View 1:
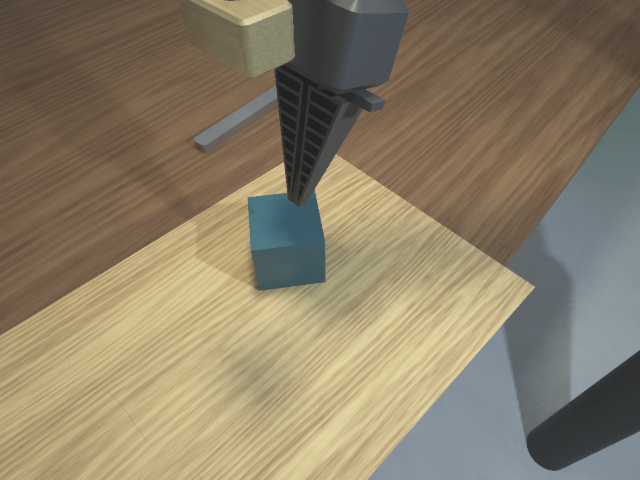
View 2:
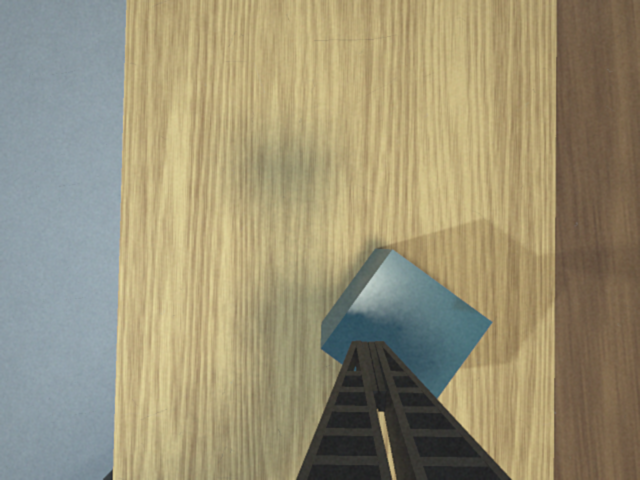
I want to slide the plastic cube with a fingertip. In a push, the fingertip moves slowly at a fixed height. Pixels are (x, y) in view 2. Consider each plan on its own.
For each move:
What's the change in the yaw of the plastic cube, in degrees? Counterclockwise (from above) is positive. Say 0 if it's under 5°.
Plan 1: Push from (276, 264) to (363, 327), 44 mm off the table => 22
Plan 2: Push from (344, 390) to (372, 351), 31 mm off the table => 0
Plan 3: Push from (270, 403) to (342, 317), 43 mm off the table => -19
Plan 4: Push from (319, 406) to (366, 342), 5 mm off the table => 0
